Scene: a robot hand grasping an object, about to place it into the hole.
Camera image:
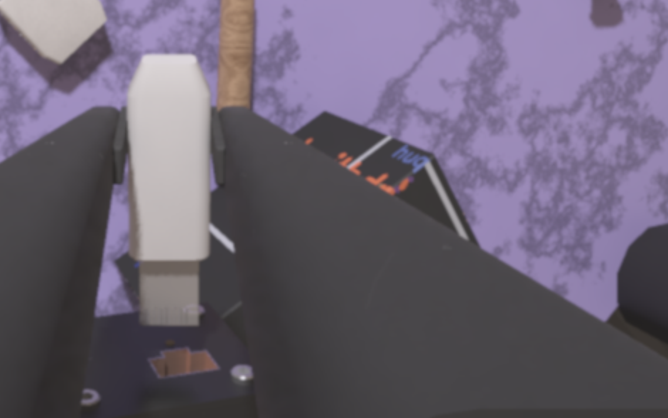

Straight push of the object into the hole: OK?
Not yet. Swing the object's rear end 4.9° away from the camera, pivoting on its tip. Turn it 18.4° counterclockwise, as seen from its rear end. Move the object 0.3 cm right and 0.3 cm towards the camera. Then guide it straight in.
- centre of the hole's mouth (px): (183, 364)
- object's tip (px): (169, 317)
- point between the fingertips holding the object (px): (169, 122)
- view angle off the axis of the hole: 61.9°
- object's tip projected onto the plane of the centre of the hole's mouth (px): (168, 356)
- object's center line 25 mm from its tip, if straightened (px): (171, 196)
